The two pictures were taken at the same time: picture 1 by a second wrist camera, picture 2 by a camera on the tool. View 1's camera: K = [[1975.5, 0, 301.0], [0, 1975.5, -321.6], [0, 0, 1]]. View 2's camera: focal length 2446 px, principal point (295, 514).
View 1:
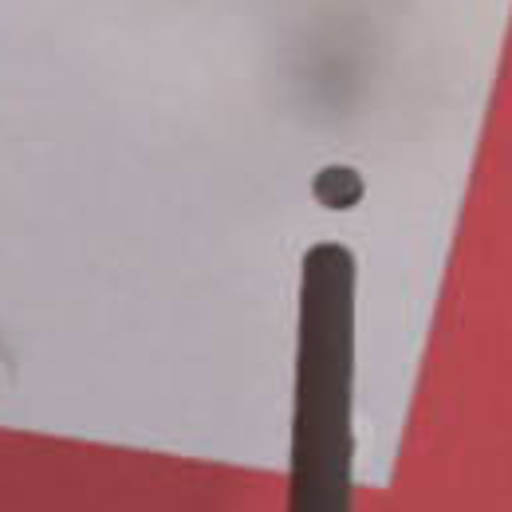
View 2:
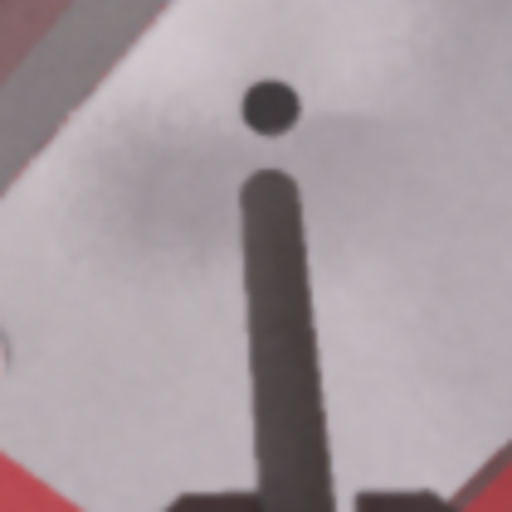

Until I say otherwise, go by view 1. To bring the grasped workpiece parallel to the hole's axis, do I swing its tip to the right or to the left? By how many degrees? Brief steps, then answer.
Tip at (328, 262)
20 mm back along its center line: (321, 448)
If it were straight, that would be at (332, 443)
The difference has a component of 11.7 px to the left
At about 15.02 px/mm, that's 11.7 / 15.02 = 0.8 mm
Its tail end leans asin(0.8 / 20) = 2° that way, so its tip points to the right
Answer: 2° left
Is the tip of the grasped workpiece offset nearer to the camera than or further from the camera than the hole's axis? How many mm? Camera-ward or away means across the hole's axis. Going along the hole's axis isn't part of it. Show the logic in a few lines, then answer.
View 1: tip at (328, 262), hole at (338, 187)
View 2: tip at (269, 195), hole at (270, 108)
Let g be the gap along the axis, d the offset away from view 1's camera, and s the offset to the right in view 1
s ≈ -0.9 mm
In view 1 it looks 5.5 mm out along the axis: 0.55 g + 0.84 d = 5.5
In view 2 it looks 5.8 mm out along the axis: 0.34 g - 0.85 d - 0.41 s = 5.8
Solving: g = 12.3 mm, d = -1.5 mm
Answer: 1.5 mm nearer
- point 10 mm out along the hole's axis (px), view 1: (340, 260)
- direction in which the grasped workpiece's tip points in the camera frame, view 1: [0.04, -0.34, 0.94]
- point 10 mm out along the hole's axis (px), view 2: (269, 158)
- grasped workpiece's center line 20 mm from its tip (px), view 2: (280, 316)
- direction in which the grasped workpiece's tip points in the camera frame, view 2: [-0.04, -0.49, 0.87]
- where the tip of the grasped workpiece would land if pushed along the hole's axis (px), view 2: (271, 131)
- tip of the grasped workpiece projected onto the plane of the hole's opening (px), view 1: (326, 171)
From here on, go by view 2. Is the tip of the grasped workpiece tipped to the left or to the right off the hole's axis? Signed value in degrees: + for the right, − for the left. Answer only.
-3
